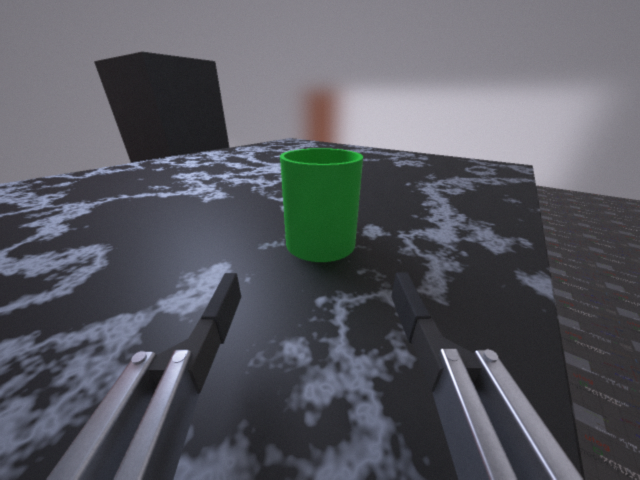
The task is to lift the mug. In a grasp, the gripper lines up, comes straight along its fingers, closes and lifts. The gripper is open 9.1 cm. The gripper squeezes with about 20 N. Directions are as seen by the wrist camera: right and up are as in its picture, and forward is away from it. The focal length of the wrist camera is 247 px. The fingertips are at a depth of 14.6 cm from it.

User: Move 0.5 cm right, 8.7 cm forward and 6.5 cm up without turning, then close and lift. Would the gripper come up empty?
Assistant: No.

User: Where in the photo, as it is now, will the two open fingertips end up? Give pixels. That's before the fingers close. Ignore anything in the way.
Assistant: (275, 199) and (371, 199)

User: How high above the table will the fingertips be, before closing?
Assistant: 5.3 cm
